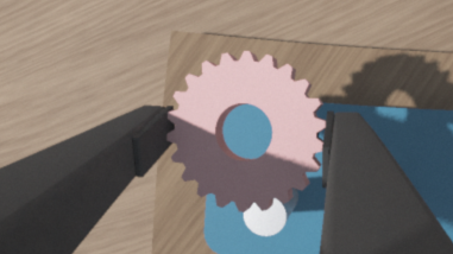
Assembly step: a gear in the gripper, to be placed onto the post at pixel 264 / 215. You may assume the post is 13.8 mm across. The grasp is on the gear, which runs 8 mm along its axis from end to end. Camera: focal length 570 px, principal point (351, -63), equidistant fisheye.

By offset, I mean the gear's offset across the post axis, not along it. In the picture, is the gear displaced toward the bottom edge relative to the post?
No
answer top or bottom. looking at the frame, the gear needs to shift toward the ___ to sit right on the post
bottom
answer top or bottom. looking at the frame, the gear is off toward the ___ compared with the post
top
